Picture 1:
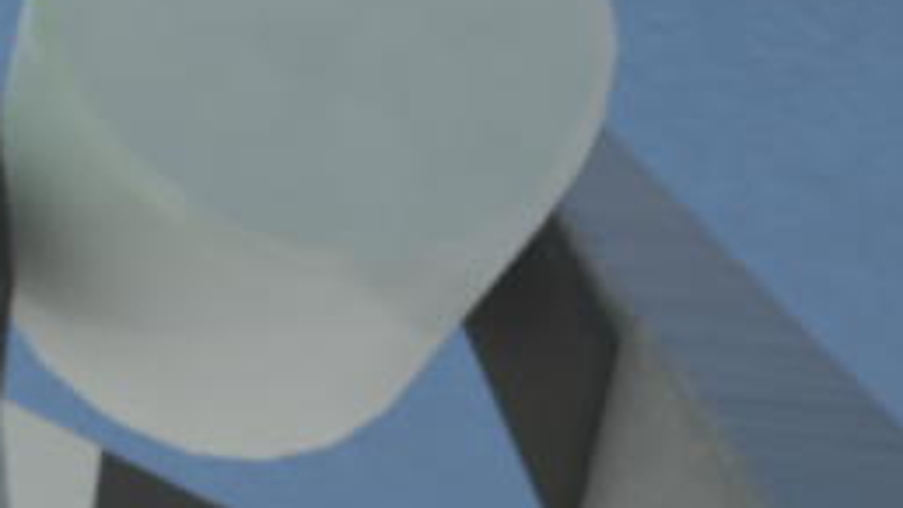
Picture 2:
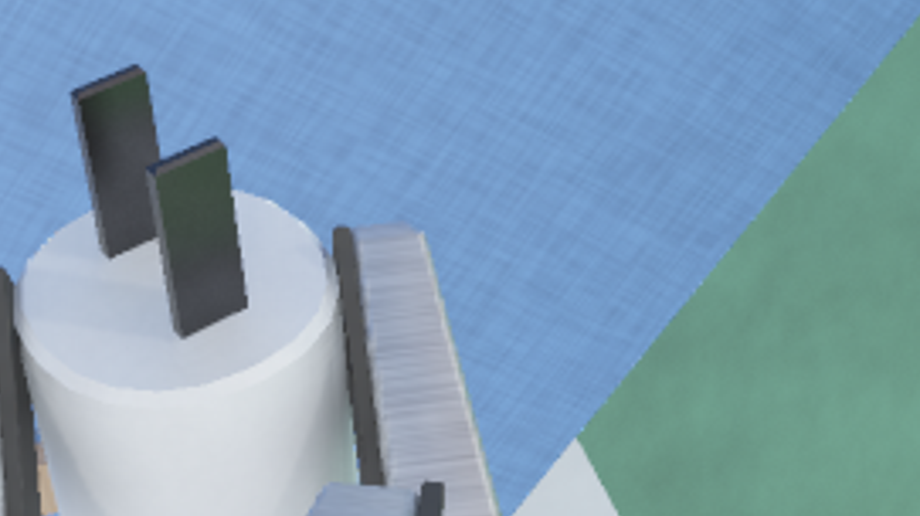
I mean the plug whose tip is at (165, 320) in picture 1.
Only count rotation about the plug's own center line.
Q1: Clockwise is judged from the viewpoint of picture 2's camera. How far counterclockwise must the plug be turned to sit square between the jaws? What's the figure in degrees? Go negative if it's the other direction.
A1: -27.0
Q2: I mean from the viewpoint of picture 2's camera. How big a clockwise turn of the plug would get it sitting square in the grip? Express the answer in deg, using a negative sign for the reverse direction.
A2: 27.0
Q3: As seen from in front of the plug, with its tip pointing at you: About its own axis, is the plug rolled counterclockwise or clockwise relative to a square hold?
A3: counterclockwise
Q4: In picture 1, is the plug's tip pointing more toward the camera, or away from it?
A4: away
